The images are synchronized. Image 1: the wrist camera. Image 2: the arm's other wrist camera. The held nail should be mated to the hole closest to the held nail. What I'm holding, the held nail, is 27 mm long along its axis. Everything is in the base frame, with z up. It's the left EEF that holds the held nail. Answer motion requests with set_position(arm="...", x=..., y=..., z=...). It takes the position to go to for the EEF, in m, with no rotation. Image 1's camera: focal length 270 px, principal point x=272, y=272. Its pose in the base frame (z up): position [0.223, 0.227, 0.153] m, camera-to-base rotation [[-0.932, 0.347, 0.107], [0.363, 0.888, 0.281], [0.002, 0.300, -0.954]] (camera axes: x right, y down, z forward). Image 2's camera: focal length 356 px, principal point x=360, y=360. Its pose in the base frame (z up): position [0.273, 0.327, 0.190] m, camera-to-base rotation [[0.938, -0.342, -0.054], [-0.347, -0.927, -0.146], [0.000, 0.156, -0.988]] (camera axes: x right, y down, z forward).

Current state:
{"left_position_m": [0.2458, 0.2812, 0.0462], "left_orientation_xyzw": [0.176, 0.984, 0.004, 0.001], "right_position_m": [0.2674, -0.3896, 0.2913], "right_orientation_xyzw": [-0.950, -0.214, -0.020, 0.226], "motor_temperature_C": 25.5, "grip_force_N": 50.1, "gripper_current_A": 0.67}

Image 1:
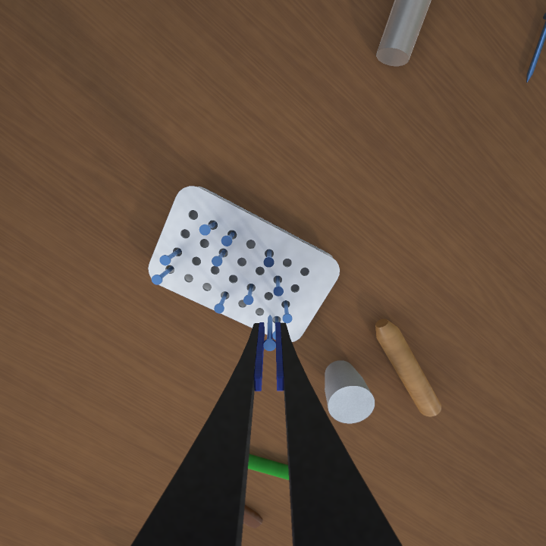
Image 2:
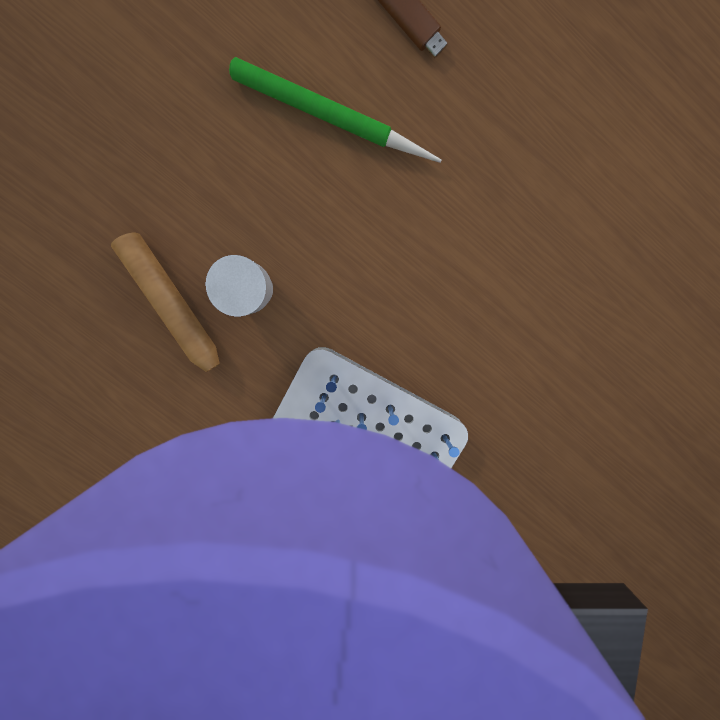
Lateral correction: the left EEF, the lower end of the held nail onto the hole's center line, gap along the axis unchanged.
set_position(arm="left", x=0.2465, y=0.2801, z=0.0462)
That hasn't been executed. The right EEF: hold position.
set_position(arm="right", x=0.2674, y=-0.3896, z=0.2913)
